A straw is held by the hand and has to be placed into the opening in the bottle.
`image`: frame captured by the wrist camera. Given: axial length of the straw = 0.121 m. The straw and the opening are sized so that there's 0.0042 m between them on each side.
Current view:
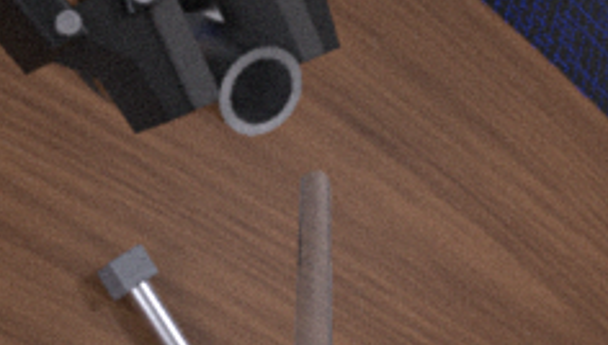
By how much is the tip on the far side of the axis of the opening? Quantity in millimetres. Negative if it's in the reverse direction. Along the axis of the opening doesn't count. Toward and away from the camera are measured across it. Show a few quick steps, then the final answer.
Tip at (315, 183), opening at (261, 91)
Gap along the axis ≈ 18.1 mm
Pushed straight in, it lands at (264, 148)
Its miss has a component of 33.8 px away from the camera
Scale that way ≈ 3.96 px/mm
Offset = 33.8 / 3.96 = 8.5 mm
=> 8.5

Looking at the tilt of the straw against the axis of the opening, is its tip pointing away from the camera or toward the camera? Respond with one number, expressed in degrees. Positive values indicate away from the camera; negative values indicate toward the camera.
25

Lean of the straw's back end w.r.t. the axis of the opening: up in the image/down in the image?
down

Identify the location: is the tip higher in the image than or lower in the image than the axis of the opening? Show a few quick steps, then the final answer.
Tip at (315, 183), opening at (261, 91)
Gap along the axis ≈ 18.1 mm
Pushed straight in, it lands at (264, 148)
Its miss has a component of 47.5 px down in the image
Scale that way ≈ 5.02 px/mm
Offset = 47.5 / 5.02 = 9.5 mm
=> lower
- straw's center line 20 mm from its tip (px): (314, 246)
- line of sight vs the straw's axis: 32 degrees
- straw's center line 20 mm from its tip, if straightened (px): (381, 230)
